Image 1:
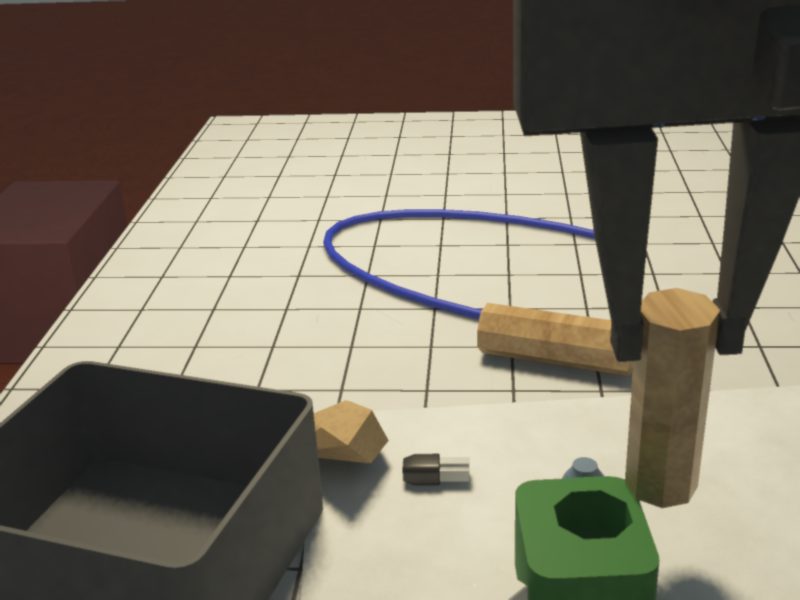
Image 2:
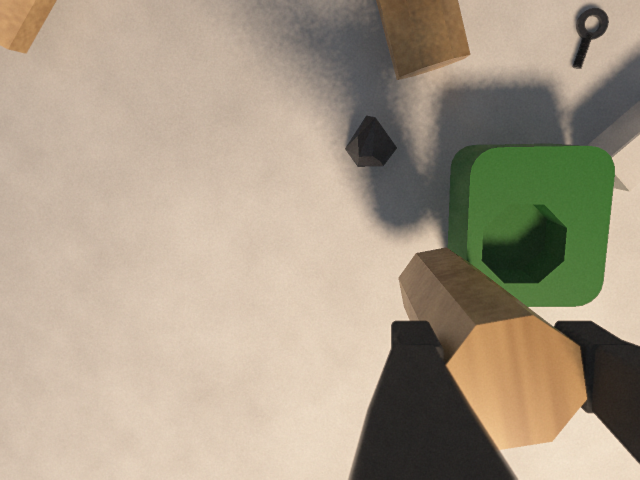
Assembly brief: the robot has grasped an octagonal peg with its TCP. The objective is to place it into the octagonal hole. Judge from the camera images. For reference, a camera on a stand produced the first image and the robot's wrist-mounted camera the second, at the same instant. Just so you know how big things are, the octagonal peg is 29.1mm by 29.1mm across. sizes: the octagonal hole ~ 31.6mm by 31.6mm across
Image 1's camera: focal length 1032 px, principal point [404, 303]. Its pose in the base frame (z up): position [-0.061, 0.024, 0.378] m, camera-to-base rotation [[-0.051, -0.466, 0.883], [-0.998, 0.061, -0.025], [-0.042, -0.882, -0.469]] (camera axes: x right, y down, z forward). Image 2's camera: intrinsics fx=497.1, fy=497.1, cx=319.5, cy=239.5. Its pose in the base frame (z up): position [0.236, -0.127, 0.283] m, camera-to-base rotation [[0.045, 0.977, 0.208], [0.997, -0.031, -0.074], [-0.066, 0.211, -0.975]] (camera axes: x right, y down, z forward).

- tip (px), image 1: [661, 483]
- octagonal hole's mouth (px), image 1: [592, 514]
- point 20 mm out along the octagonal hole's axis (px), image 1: [594, 476]
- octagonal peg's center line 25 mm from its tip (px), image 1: [665, 439]
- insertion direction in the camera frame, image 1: [0.04, 0.88, 0.47]
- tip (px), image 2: [437, 285]
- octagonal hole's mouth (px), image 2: [523, 244]
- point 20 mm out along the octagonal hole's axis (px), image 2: [542, 257]
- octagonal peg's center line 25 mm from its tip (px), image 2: [450, 302]
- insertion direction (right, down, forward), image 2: [0.07, -0.21, 0.98]
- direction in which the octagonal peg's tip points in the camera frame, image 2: [0.05, -0.14, 0.99]
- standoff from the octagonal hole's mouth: 2 mm
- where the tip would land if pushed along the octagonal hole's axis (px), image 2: [436, 284]
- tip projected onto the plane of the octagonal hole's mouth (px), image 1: [660, 486]
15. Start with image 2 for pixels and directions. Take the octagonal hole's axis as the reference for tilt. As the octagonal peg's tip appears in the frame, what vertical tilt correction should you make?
Tip tilted up
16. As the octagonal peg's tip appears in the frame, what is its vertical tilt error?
Tip tilted down
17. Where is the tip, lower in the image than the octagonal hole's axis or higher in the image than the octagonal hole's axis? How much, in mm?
17 mm lower
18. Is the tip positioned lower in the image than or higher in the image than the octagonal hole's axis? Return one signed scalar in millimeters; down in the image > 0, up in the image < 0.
17
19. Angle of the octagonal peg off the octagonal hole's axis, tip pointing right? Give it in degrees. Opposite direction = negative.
-1
